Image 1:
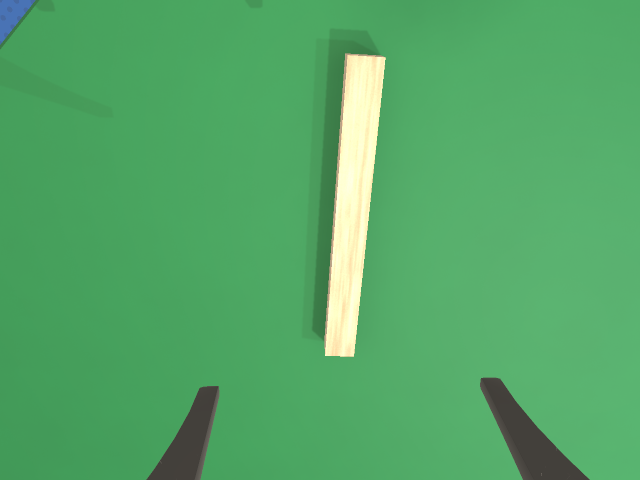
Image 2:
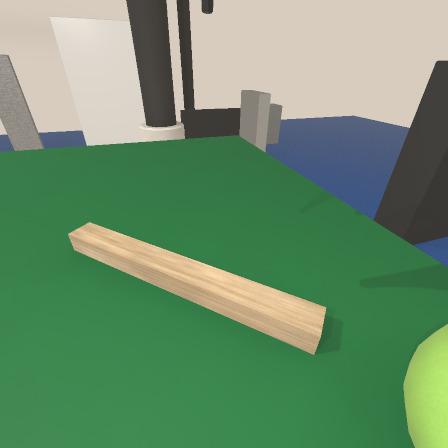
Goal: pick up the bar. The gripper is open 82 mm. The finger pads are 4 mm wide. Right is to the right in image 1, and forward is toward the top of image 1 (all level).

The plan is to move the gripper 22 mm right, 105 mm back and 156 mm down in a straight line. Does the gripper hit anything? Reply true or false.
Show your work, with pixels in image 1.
Path of the gripper's tip: (350, 385) to (358, 348)
Height above the table: 143 mm to -13 mm
After 174 mm, a finger hits the table at (419, 346).
Answer: true
